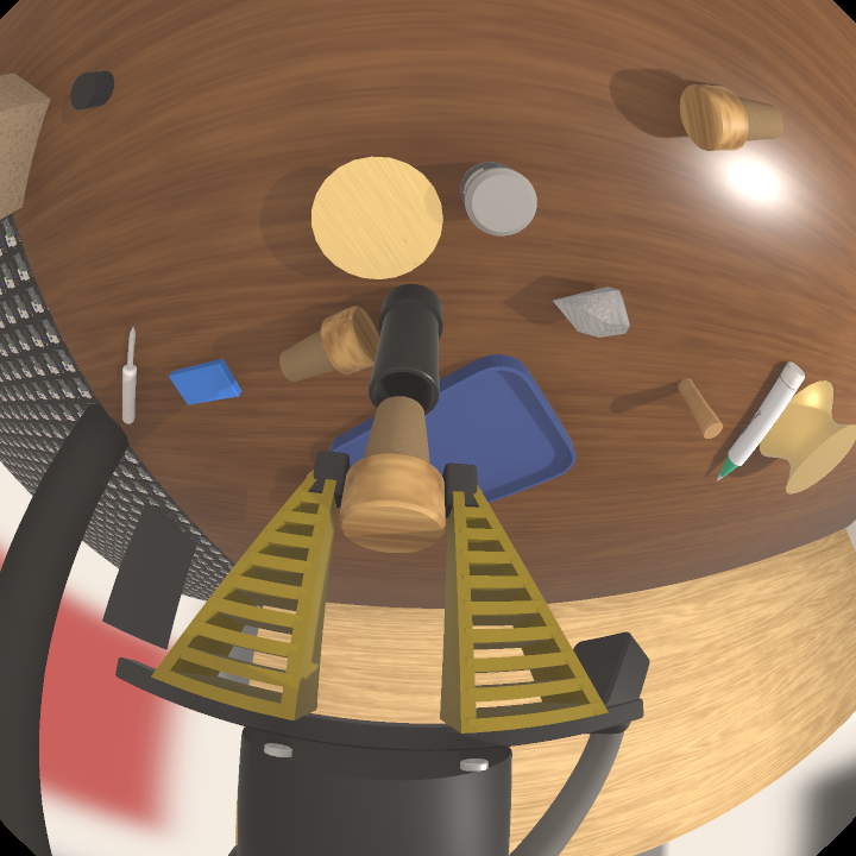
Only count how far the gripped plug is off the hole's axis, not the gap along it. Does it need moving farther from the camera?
No.
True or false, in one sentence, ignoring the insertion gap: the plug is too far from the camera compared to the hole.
True, it is too far from the camera.
